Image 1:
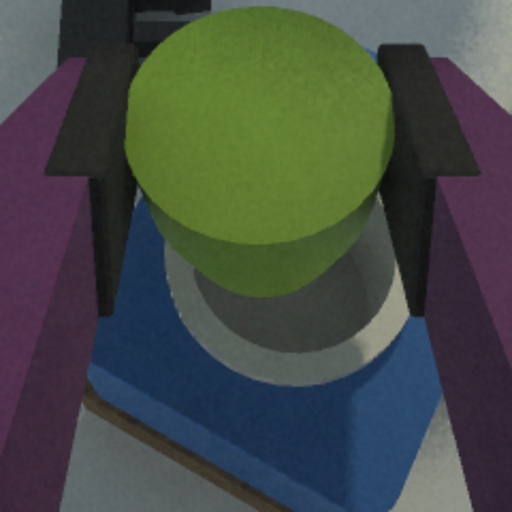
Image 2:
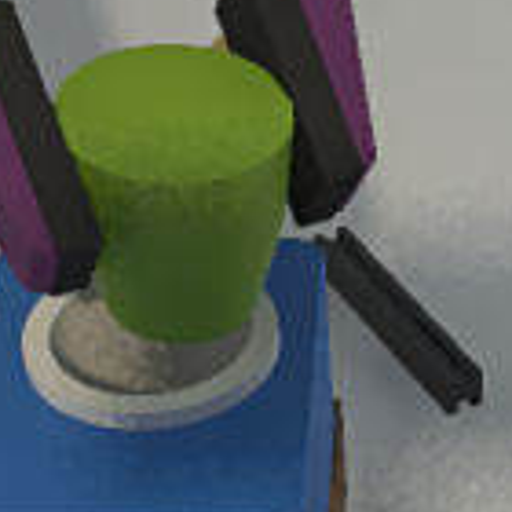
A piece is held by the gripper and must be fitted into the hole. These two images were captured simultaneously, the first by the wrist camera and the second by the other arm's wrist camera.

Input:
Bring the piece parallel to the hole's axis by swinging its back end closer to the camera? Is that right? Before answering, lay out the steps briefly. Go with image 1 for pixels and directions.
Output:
Lower end at (262,220)
30 mm back along its center line: (258,117)
If it were straight, that would be at (273,134)
The difference has a component of 14.6 px farther from the camera
At about 7.75 px/mm, that's 14.6 / 7.75 = 1.9 mm
Its back end leans asin(1.9 / 30) = 4° that way, so its lower end points closer to the camera
Answer: Yes

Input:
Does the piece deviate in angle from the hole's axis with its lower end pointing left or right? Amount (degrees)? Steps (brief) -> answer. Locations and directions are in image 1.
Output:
Lower end at (262,220)
30 mm back along its center line: (258,117)
If it were straight, that would be at (273,134)
The difference has a component of 17.5 px left
At about 8.55 px/mm, that's 17.5 / 8.55 = 2.0 mm
Its back end leans asin(2.0 / 30) = 4° that way, so its lower end points right
Answer: 4° right

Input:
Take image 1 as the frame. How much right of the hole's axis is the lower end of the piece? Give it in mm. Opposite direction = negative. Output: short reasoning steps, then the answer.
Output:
Lower end at (262,220), hole at (293,248)
Gap along the axis ≈ 6.3 mm
Pushed straight in, it lands at (260,234)
Its miss has a component of 34.5 px left
Scale that way ≈ 6.75 px/mm
Offset = 34.5 / 6.75 = 5.1 mm
Answer: -5.1

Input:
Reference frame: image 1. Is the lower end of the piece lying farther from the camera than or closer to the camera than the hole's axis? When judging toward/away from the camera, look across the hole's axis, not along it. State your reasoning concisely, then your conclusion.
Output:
Image 1: lower end at (262,220), hole at (293,248)
Image 2: lower end at (180,293), hole at (150,329)
Let g be the gap along the axis, d the offset away from image 1's camera, and s the offset to the right in image 1
s ≈ -5.1 mm
In image 1 it looks 2.8 mm out along the axis: 0.31 g + 0.95 d + 0.05 s = 2.8
In image 2 it looks 4.6 mm out along the axis: 0.8 g - 0.6 d - 0.06 s = 4.6
Solving: g = 6.2 mm, d = 1.2 mm
Answer: Farther
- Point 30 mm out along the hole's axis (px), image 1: (310,171)
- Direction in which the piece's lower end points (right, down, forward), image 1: [0.03, 0.56, 0.83]
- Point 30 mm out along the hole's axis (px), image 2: (122,151)
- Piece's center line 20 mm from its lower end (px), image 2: (176,177)
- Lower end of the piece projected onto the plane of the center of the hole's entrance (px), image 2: (185,328)

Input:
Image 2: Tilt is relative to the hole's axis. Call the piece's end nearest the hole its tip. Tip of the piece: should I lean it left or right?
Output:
Right.

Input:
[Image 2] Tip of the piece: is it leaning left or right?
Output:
Left.
